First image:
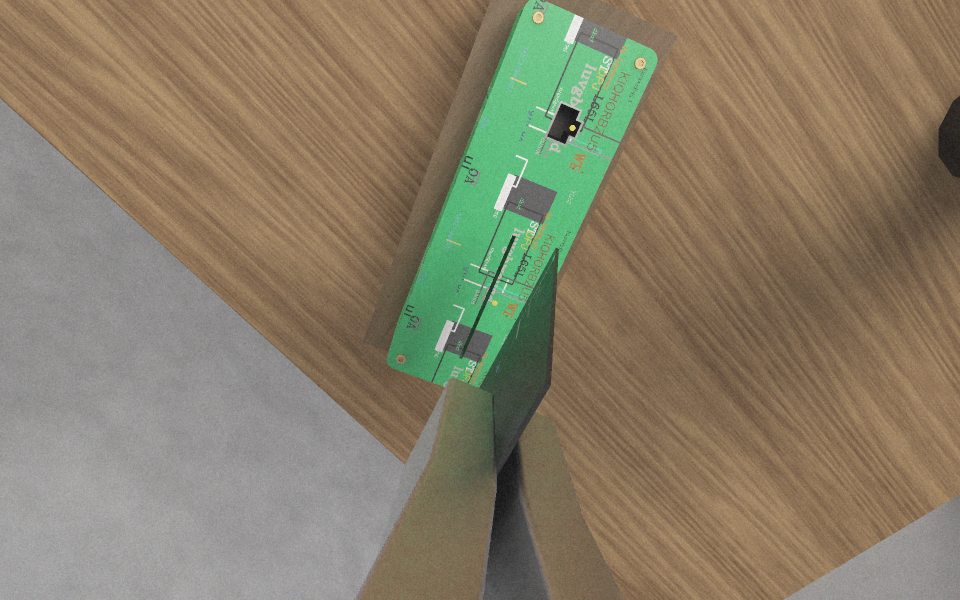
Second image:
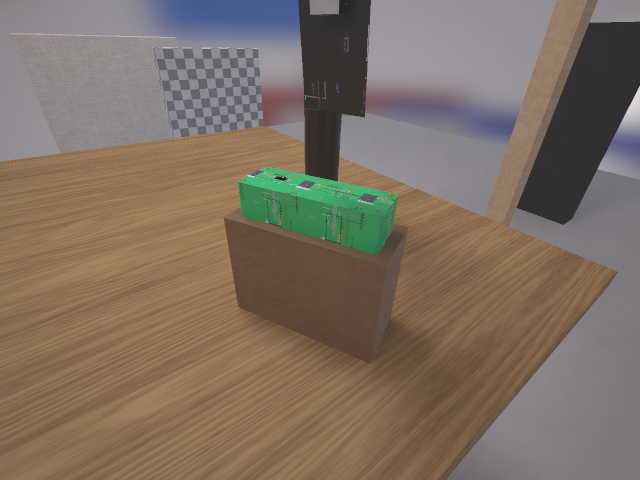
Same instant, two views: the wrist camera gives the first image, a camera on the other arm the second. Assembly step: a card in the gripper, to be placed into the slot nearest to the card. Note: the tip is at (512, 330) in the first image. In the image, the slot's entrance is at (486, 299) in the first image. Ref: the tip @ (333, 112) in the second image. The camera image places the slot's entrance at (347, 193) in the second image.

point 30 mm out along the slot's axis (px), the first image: (487, 330)
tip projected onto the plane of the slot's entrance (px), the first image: (503, 261)
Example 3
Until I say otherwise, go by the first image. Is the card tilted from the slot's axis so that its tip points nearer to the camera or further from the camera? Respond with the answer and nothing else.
further
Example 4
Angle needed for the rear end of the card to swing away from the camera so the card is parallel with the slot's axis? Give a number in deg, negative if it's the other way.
3
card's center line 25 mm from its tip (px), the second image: (333, 78)
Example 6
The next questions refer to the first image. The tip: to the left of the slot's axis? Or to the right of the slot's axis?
right
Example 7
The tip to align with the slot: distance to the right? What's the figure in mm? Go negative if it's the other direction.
-8
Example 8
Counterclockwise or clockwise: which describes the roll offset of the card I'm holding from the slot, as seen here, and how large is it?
Clockwise, 4°.
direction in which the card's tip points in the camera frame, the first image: [0.13, -0.32, 0.94]
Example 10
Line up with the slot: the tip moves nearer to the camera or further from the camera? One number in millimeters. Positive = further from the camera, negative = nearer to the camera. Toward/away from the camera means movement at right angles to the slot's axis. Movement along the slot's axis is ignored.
15
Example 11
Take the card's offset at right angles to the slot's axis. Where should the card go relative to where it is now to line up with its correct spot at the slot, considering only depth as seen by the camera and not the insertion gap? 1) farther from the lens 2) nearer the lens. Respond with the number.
1
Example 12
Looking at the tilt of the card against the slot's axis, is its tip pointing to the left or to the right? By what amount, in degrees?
7° right
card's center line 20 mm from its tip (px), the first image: (505, 358)
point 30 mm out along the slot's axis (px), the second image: (349, 160)
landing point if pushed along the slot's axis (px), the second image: (330, 189)
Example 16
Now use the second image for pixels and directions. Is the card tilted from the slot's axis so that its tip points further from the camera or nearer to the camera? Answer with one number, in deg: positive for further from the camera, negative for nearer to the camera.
7
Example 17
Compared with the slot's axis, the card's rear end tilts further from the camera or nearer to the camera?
nearer
